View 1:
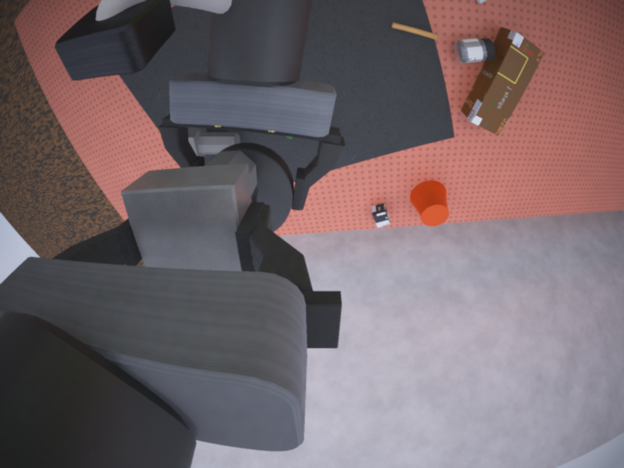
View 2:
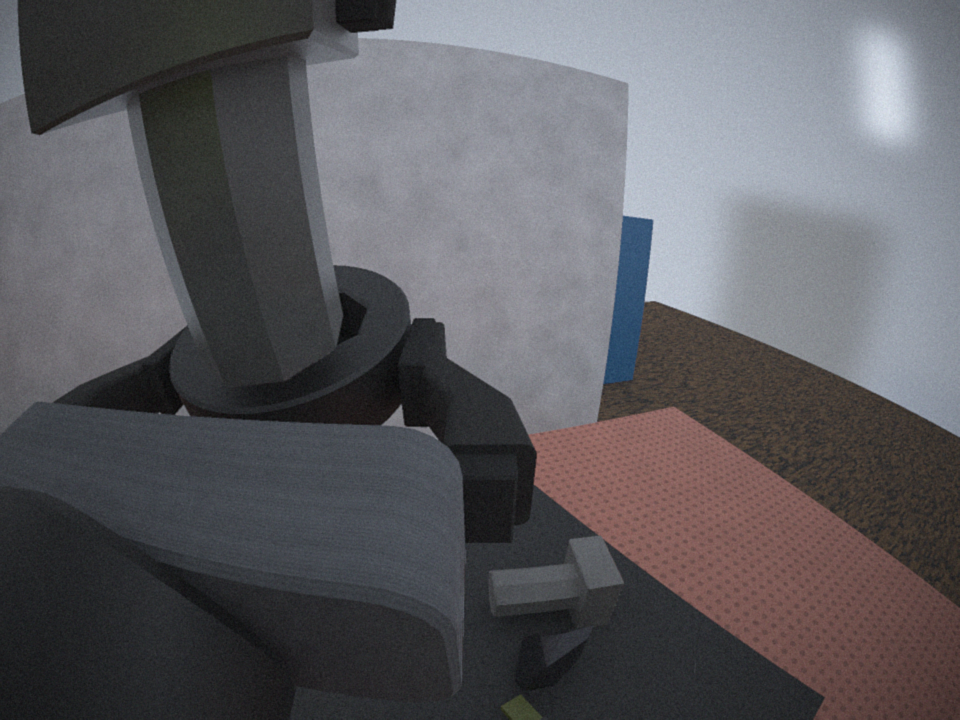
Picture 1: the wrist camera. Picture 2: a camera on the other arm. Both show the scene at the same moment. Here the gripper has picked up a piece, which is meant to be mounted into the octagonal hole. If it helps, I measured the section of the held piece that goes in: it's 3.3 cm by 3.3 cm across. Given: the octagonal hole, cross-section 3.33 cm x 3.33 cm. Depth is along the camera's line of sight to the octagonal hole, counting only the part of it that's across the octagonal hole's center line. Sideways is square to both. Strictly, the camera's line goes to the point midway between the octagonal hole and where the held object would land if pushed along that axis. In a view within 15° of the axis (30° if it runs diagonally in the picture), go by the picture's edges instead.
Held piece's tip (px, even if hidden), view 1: (232, 174)
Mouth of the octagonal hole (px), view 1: (233, 195)
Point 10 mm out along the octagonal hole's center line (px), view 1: (230, 201)
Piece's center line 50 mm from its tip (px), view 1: (210, 206)
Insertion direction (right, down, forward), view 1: [0.00, -0.51, 0.86]
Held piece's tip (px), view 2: (274, 342)
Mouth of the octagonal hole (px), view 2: (304, 320)
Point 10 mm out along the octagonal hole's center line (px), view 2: (296, 288)
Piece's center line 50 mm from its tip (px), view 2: (221, 126)
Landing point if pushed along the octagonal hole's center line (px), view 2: (280, 362)
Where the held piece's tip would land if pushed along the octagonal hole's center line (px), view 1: (235, 171)
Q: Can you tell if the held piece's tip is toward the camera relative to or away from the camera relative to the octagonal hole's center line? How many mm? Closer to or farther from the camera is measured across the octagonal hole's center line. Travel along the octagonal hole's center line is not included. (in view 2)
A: Toward, 16.2 mm
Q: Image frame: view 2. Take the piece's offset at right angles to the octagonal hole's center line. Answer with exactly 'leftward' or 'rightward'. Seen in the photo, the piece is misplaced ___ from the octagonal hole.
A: leftward
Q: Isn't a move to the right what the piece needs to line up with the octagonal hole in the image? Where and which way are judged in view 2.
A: Yes
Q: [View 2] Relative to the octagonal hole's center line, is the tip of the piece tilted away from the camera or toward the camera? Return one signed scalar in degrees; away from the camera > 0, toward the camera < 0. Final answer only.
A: -1.0
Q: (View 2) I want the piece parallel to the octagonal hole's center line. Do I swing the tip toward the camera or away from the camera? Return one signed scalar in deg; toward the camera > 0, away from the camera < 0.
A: -1.0
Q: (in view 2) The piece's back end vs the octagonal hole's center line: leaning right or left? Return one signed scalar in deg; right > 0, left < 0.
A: -0.1
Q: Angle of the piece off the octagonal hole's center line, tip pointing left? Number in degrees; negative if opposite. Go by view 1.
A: 0.4
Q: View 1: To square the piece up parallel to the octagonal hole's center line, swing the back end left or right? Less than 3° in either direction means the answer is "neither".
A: neither
